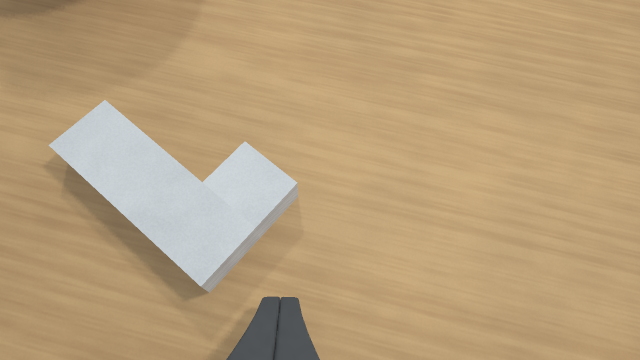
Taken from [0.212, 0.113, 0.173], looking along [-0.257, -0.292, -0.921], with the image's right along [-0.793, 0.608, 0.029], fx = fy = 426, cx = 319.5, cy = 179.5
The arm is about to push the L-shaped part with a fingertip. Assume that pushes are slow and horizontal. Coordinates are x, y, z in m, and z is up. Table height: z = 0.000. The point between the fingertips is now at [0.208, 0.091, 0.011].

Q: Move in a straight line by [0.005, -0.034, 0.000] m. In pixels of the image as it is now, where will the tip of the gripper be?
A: [218, 236]

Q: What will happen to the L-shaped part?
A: It slides along with almost no turn.

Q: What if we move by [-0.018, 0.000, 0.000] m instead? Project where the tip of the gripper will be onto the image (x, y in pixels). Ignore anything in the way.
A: [318, 271]
